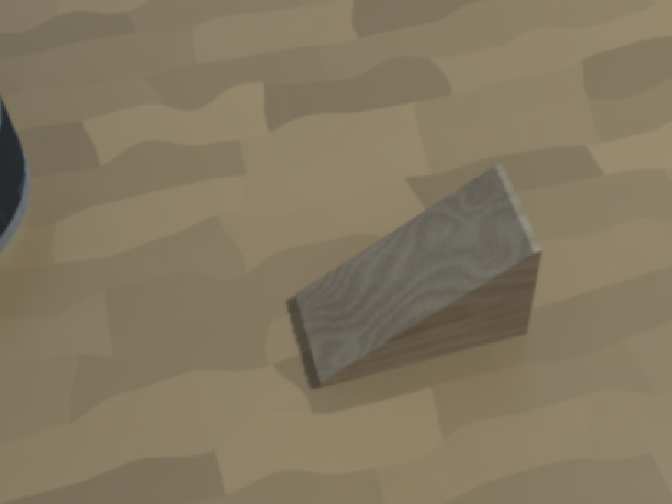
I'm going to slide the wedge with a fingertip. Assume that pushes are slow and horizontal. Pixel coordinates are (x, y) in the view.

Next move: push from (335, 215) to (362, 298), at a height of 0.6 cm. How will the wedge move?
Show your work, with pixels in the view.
In the view, it goes mostly down.
The center of mass is at (440, 282). Projected to the push's height, it's at (439, 298).
The push's line passes left of the center of mass.
Pushing down, left of the center of mass, turns it counterclockwise.
Answer: It slides, and turns counterclockwise by about 30° (seen from above).
